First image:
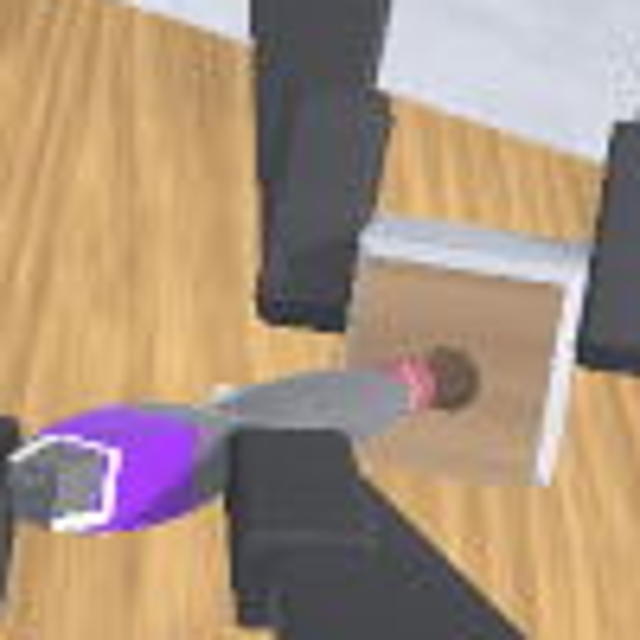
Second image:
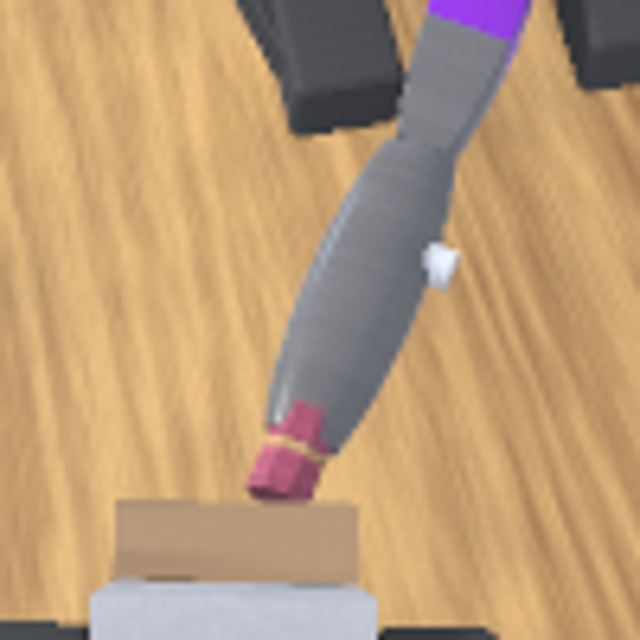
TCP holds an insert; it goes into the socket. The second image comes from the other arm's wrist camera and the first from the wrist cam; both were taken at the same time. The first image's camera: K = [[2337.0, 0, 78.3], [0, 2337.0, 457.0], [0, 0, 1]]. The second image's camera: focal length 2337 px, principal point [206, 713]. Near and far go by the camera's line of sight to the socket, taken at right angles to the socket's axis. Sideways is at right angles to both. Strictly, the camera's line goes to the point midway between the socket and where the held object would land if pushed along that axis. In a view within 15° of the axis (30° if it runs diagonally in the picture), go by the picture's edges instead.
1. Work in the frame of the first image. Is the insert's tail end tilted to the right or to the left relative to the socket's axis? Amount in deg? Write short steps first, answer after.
Leading end at [410, 385]
50 mm back along its center line: [116, 469]
If it were straight, that would be at [326, 542]
The difference has a component of 223.4 px to the left
At about 13.09 px/mm, that's 223.4 / 13.09 = 17.1 mm
Its tail end leans asin(17.1 / 50) = 20° that way, so its leading end points to the right
Final answer: 20° left
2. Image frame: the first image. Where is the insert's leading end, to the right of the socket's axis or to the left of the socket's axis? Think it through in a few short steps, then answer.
Leading end at [410, 385], socket at [445, 380]
Gap along the axis ≈ 4.0 mm
Pushed straight in, it lands at [415, 376]
Its miss has a component of 28.8 px to the left
Scale that way ≈ 10.44 px/mm
Offset = 28.8 / 10.44 = 2.8 mm
Final answer: Left
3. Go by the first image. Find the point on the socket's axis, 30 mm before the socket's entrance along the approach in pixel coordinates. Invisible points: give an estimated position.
[405, 463]
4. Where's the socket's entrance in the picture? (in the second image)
[239, 543]
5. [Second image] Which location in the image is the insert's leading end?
[275, 499]
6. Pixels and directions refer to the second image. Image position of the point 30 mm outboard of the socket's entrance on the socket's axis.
[249, 218]
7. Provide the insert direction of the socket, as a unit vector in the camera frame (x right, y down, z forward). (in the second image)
[-0.03, 0.96, -0.28]
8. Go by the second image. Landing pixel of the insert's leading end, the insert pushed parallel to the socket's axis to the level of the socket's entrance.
[274, 544]
